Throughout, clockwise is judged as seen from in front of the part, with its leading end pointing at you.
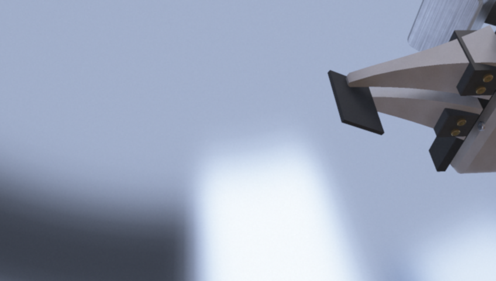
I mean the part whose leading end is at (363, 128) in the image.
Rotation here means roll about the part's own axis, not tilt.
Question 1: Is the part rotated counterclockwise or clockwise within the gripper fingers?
clockwise

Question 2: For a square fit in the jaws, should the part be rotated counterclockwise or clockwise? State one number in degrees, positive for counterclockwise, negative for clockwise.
25.1
